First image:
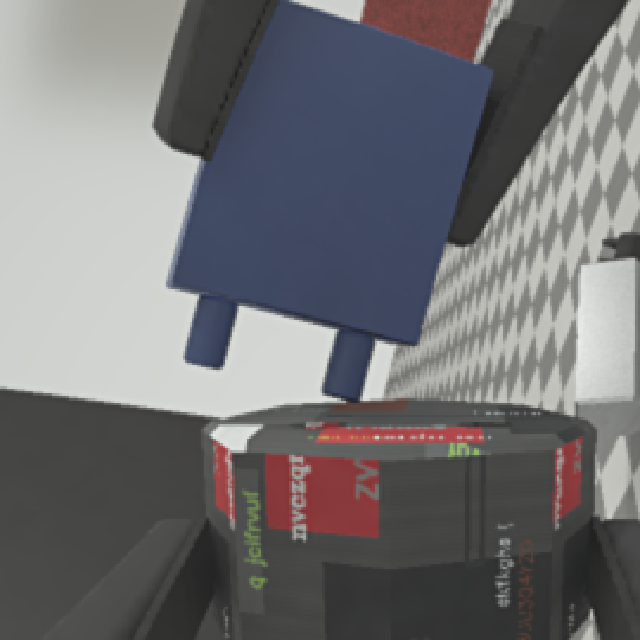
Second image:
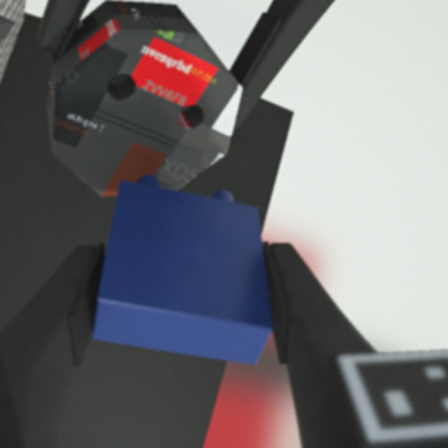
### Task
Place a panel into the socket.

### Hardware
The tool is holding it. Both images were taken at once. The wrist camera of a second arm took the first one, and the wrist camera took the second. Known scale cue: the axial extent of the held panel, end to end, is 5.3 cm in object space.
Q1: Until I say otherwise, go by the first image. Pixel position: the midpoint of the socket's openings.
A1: (401, 424)
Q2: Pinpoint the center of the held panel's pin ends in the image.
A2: (271, 383)
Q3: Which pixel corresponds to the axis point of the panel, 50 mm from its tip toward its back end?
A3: (362, 57)
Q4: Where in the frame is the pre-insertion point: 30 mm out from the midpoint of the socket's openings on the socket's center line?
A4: (402, 183)
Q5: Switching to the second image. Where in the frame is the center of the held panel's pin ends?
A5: (185, 190)
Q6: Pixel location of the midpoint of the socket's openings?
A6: (157, 102)
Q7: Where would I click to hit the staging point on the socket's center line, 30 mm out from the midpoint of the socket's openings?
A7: (187, 165)
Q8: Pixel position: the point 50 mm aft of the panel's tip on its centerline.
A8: (181, 324)
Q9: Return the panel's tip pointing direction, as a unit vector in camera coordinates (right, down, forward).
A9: [-0.04, -0.66, 0.75]
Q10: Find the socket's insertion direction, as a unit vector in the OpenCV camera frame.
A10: [-0.31, -0.66, 0.69]
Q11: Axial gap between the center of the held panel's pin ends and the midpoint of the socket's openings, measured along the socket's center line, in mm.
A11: 3.6 mm
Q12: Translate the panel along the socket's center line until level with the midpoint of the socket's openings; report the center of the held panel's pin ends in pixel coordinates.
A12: (182, 182)
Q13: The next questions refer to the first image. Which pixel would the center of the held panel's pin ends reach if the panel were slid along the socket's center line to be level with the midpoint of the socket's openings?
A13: (272, 408)
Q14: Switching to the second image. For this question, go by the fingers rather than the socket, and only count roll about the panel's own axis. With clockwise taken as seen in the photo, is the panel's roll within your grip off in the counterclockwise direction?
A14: No
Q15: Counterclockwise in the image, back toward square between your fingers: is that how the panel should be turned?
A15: Yes
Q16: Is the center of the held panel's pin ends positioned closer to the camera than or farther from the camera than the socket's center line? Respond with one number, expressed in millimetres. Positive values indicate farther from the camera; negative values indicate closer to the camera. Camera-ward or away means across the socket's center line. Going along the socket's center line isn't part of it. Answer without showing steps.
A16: 26.7
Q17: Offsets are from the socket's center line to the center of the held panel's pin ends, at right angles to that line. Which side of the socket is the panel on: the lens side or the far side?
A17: the far side
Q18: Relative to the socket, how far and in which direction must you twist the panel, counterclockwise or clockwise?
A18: Twist it 18.6° clockwise.
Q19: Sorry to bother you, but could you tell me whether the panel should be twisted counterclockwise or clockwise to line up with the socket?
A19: Clockwise
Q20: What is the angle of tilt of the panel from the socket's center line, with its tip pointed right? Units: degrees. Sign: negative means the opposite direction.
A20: 14.0
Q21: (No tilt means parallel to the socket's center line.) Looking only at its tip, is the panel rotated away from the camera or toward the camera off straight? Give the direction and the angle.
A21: Away from the camera, 7.4°
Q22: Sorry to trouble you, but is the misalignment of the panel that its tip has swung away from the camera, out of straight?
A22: Yes
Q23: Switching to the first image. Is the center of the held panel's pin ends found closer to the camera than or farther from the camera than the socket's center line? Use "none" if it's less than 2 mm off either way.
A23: farther
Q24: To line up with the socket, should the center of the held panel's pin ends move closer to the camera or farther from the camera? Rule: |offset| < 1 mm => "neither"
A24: closer
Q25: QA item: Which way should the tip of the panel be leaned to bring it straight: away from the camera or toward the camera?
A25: The tip should be leaned 5.2° away from the camera.
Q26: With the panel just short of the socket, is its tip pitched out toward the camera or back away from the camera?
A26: Out toward the camera
